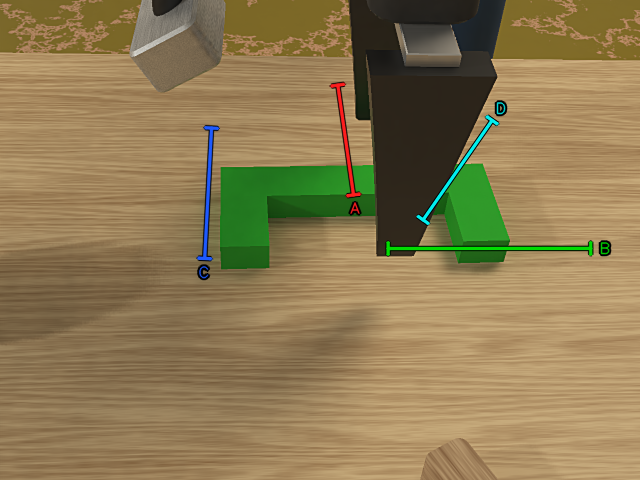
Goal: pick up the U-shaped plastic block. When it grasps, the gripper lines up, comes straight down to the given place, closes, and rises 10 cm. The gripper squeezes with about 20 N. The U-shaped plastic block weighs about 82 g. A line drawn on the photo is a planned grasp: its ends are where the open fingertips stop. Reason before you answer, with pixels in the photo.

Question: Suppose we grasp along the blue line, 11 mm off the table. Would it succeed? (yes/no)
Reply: Open fingertips: (211, 128) and (204, 258)
Way in: clear.
The fingers overlap it by 5 mm from their tips.
They meet a corner or a slope.
That's too steep for friction to hold.
Answer: no
